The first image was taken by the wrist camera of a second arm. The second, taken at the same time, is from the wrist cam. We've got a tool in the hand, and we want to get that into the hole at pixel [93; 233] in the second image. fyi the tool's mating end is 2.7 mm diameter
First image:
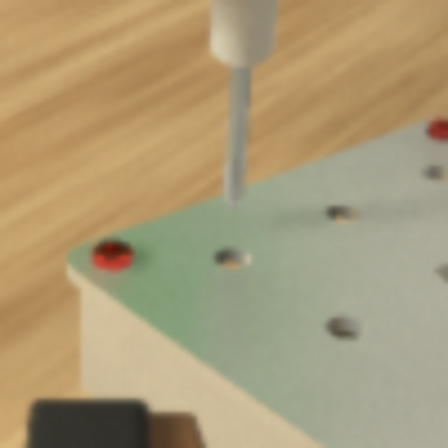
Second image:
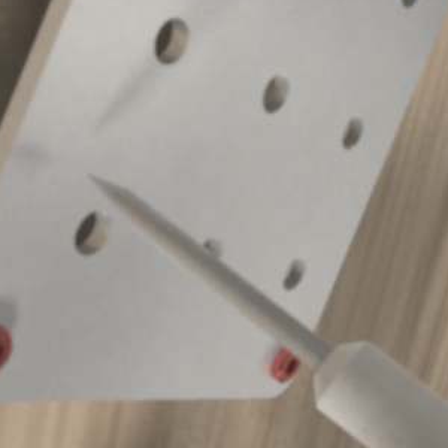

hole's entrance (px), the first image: x=231, y=258
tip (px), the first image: x=232, y=210
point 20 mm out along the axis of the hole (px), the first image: x=240, y=116
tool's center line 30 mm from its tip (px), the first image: x=242, y=45
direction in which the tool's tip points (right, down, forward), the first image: [0.02, 0.74, 0.68]
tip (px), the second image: x=88, y=175
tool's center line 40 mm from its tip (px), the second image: x=429, y=441
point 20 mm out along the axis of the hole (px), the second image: x=252, y=310
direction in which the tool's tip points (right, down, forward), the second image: [-0.79, -0.60, 0.08]
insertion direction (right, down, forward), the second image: [-0.86, -0.36, 0.36]
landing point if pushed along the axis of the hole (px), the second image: x=70, y=167
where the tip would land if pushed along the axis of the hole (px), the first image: x=231, y=225
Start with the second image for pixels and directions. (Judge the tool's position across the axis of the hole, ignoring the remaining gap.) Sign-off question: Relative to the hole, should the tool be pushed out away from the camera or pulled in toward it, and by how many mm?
Out away from the camera, 7.3 mm
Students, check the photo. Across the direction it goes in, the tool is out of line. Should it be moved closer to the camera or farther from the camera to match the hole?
Farther
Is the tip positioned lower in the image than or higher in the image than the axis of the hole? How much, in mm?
higher, 4.8 mm
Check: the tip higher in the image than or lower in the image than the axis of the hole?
higher
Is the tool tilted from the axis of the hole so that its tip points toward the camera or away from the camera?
toward
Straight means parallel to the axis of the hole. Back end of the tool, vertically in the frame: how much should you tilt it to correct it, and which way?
12°, up
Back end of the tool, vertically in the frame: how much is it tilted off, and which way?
12°, down
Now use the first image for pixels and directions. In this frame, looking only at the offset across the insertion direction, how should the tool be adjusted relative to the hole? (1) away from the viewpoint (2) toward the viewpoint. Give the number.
2
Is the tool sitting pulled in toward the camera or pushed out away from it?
Pushed out away from the camera, 8.7 mm.
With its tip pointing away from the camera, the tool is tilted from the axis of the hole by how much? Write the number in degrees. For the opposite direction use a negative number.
22
